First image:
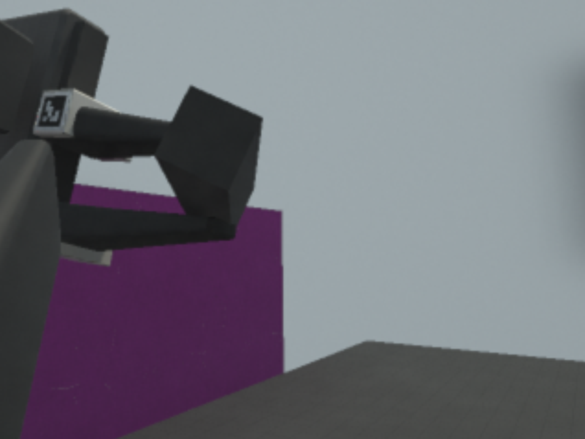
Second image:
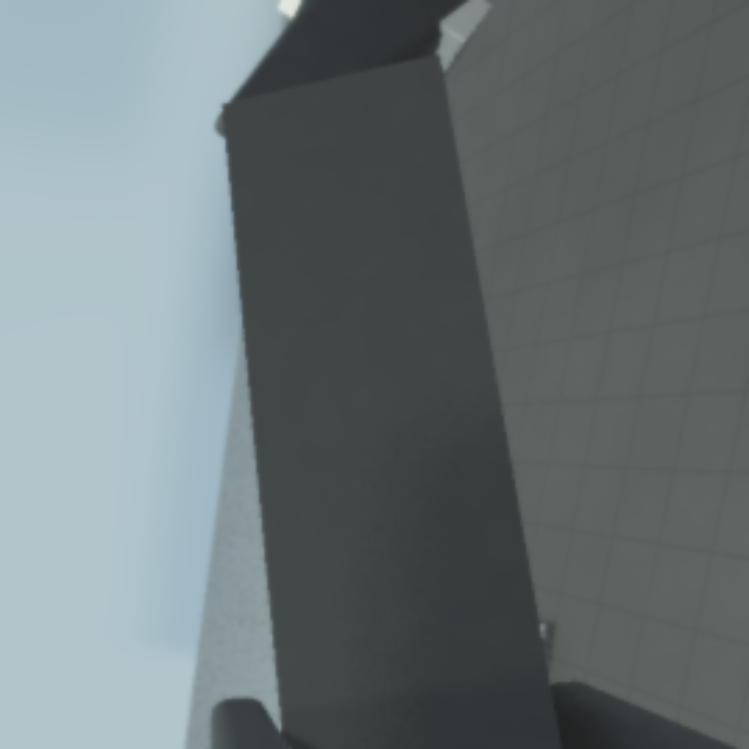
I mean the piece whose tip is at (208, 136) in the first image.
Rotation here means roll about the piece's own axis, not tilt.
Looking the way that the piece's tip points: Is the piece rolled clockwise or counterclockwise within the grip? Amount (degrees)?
17 degrees counterclockwise

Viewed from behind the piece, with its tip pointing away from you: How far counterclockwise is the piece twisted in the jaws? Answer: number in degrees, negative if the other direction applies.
17

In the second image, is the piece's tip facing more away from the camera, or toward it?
Away
